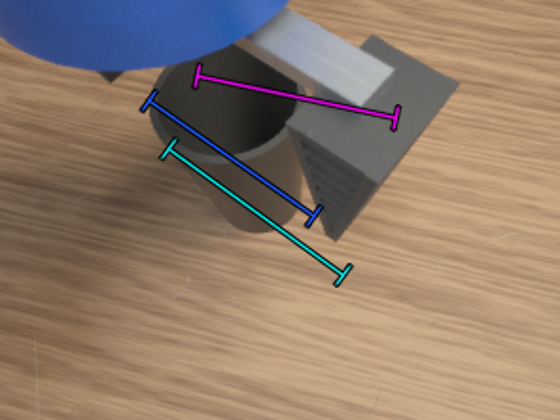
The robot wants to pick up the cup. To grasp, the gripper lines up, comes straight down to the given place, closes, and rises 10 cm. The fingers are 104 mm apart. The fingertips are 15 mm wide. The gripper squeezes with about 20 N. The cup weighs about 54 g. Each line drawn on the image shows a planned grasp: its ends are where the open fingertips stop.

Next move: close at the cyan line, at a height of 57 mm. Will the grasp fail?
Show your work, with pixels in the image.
Open fingertips: (168, 149) and (343, 275)
Way in: a finger hits the cup at (151, 98).
Answer: Yes
